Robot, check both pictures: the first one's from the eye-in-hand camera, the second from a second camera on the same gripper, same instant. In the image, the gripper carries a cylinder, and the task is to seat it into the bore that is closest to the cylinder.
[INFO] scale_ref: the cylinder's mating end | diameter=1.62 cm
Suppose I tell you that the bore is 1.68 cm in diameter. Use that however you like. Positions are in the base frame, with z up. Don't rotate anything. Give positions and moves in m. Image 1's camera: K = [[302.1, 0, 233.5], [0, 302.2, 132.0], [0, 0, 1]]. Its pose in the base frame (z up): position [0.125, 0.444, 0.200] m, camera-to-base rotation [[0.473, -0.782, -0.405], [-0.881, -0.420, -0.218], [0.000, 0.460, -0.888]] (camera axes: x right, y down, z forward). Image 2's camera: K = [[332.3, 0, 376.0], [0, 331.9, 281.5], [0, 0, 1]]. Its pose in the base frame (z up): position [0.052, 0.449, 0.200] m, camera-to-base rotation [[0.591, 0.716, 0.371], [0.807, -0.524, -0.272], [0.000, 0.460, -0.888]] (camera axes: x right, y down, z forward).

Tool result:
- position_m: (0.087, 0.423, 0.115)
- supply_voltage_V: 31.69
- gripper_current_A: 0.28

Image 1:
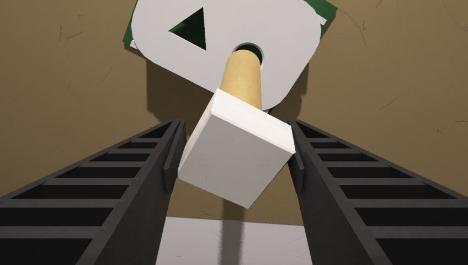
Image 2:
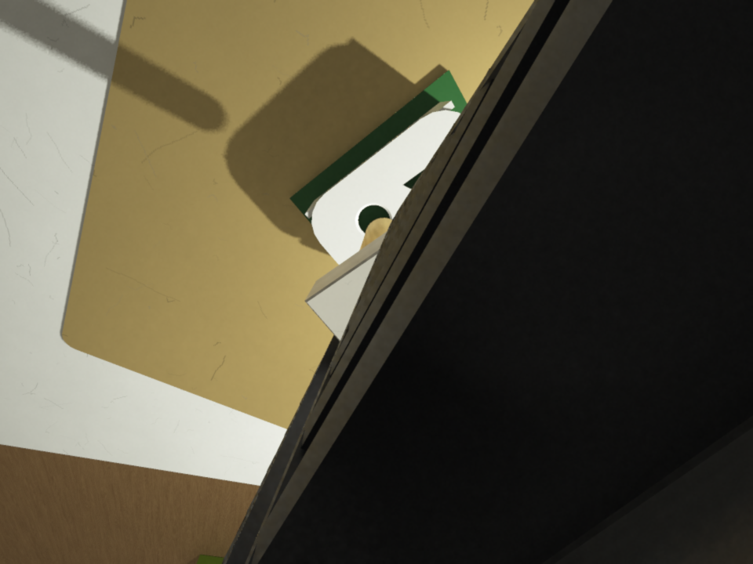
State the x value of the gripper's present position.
0.087 m
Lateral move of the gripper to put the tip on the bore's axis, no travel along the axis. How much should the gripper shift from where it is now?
(-0.002, -0.004, 0.000)
